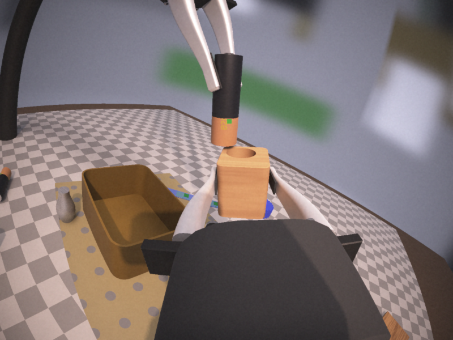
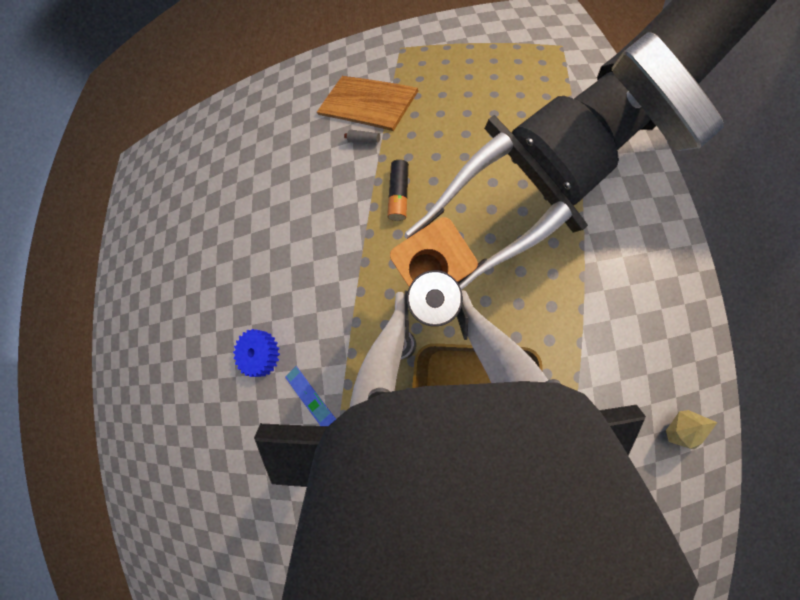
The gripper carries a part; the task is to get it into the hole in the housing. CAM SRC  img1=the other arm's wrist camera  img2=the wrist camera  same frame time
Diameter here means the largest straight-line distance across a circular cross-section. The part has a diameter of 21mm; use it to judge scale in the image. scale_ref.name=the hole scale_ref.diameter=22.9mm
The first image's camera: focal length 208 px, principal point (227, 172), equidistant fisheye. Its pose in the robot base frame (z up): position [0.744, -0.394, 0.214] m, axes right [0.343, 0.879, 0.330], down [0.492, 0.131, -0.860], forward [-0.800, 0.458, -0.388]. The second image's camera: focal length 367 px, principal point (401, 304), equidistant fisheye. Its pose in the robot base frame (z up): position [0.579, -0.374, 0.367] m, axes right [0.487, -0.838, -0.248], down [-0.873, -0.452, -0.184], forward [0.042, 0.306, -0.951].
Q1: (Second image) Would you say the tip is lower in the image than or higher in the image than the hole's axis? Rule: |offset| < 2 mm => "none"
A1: Lower
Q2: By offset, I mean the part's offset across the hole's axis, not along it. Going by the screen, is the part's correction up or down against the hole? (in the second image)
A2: The correction is up on the screen.
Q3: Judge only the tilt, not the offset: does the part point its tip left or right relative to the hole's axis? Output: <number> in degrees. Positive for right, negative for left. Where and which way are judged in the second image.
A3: 1
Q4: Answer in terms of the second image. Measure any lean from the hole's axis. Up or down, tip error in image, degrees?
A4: Down 4°
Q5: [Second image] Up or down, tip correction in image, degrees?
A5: Up 4°
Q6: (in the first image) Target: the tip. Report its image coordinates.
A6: (223, 142)
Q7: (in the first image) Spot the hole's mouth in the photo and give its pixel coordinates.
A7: (241, 152)
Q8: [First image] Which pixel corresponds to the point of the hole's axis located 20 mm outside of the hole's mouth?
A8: (241, 127)
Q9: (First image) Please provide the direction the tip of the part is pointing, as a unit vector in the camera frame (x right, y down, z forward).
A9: [-0.06, 0.89, 0.46]
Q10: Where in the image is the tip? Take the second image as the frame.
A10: (427, 301)
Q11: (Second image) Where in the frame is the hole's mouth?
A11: (428, 268)
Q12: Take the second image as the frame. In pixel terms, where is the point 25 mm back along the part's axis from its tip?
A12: (429, 300)
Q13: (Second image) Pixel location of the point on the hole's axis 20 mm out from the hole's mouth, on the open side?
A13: (430, 267)
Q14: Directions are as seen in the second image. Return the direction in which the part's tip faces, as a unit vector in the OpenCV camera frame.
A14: [0.03, 0.01, 1.00]
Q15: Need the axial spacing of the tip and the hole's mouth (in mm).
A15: 4.3
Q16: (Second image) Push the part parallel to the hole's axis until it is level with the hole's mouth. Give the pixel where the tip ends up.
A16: (427, 301)
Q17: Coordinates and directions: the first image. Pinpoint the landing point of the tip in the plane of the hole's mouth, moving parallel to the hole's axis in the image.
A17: (223, 147)
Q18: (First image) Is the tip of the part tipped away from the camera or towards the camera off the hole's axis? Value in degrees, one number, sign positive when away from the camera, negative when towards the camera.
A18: 2
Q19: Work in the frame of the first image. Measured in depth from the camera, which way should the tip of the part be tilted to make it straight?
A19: Toward the camera
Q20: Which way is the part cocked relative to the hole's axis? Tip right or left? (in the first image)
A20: Left
